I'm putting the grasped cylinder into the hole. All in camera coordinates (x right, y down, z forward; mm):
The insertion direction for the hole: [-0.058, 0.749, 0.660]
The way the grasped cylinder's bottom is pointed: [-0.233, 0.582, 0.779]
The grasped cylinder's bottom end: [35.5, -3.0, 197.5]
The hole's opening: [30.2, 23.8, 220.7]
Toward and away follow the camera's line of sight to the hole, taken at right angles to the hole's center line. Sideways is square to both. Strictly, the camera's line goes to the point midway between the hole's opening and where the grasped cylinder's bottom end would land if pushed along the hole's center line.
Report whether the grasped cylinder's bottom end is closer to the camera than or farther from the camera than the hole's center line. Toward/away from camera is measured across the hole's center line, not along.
Farther
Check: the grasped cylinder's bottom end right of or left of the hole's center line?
Right
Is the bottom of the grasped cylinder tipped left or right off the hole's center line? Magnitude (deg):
Left, 13.0°
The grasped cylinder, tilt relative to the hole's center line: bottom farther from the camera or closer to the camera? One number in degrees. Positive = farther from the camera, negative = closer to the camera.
8.6
